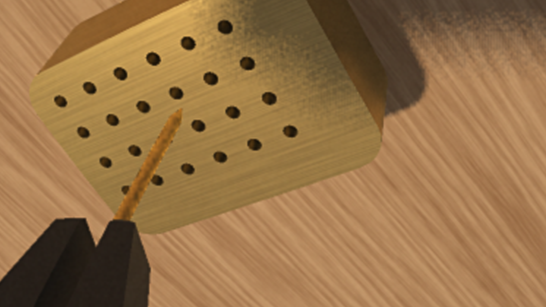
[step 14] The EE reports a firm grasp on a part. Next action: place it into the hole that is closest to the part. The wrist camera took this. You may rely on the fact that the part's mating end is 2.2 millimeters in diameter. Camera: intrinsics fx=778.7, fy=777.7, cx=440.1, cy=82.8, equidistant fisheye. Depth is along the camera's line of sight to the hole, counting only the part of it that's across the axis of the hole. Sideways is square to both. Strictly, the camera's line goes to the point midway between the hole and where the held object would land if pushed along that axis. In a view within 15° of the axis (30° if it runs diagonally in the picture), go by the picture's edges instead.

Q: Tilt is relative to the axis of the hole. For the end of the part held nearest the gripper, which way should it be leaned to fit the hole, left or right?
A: right
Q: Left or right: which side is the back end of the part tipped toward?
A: Left
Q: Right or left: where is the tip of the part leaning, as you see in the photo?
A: right
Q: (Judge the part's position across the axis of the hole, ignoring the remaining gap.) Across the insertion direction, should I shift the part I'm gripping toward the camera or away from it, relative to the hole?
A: I should shift it toward the camera.
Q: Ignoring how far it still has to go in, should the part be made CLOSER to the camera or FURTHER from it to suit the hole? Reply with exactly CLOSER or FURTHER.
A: CLOSER
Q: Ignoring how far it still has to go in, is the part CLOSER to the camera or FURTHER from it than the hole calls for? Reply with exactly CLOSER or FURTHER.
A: FURTHER
